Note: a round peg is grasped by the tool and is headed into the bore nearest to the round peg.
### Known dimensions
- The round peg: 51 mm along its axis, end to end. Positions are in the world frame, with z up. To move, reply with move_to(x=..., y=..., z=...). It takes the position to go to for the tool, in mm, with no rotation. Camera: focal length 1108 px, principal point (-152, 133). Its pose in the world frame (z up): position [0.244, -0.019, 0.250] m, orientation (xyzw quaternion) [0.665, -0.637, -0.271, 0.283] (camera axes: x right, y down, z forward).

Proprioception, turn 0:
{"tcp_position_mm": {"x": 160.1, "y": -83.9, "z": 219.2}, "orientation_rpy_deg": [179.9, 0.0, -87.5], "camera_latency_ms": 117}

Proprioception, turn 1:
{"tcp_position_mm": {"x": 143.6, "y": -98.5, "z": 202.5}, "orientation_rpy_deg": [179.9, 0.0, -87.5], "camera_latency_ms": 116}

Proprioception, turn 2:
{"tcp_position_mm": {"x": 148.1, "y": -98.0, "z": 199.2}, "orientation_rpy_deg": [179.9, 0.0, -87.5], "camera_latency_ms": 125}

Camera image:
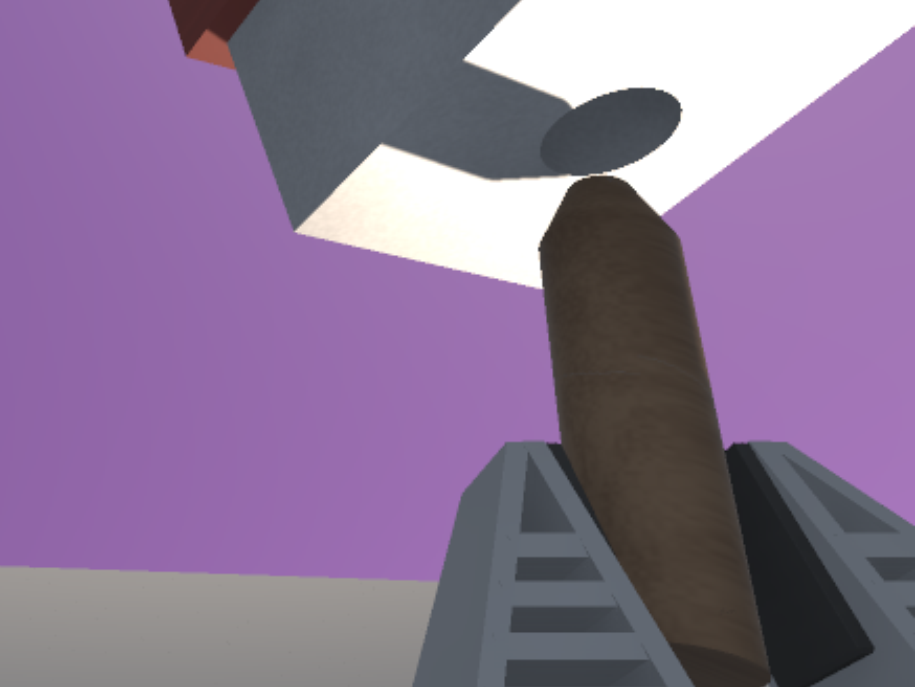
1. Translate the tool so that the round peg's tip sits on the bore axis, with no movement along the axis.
move_to(x=154.1, y=-97.7, z=199.2)

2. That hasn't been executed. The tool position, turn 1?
{"x": 143.6, "y": -98.5, "z": 202.5}
